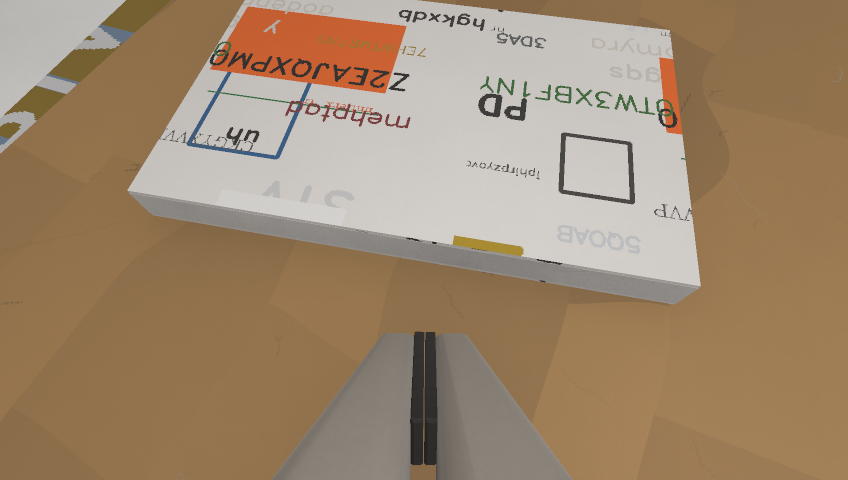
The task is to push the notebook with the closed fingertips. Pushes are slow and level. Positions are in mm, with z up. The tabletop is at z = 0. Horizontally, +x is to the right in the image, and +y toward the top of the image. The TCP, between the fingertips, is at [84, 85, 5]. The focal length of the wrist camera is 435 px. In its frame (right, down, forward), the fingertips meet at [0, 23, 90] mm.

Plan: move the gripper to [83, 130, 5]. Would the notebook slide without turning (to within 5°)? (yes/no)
yes

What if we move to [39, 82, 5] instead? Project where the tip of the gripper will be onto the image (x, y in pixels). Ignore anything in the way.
[203, 366]
